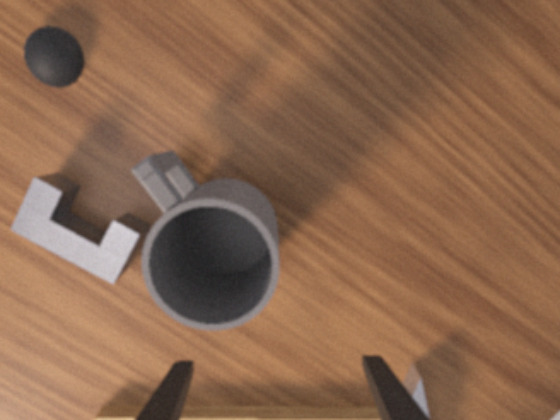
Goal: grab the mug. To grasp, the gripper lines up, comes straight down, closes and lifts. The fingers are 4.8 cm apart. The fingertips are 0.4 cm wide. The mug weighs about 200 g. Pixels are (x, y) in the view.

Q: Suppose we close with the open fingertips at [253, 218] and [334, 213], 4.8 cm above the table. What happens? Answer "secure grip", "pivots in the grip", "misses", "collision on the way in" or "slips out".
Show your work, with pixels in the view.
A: Way in: clear.
The fingers overlap it by 4.6 cm from their tips.
Width at the pads: 0.4 cm
Once gripped, the pads press on it about 5° from head-on.
Weight: about 200 g
Center of mass: [215, 234], 3.4 cm horizontally from the middle of where it's gripped
The pads can hold that.
Answer: secure grip
